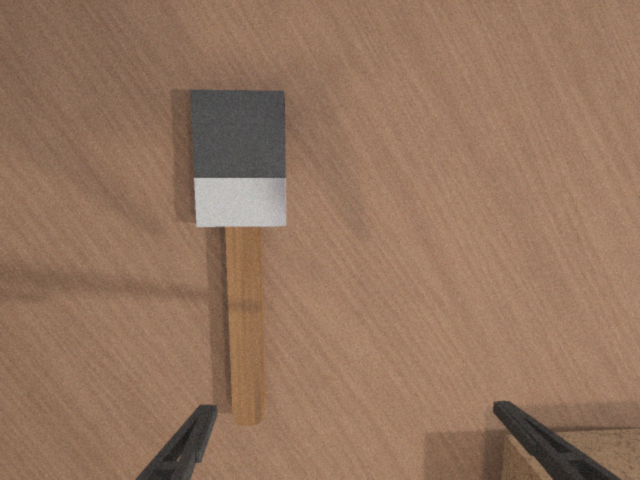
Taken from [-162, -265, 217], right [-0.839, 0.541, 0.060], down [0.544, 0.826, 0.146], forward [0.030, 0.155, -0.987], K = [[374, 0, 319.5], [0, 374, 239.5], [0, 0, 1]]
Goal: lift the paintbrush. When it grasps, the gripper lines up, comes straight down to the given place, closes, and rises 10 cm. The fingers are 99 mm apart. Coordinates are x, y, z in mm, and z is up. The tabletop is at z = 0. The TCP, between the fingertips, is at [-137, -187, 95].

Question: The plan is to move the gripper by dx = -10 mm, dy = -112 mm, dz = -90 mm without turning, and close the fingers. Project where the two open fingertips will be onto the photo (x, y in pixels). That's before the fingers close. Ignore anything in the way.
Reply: [147, 143] and [330, 149]

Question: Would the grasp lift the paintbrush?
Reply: Yes
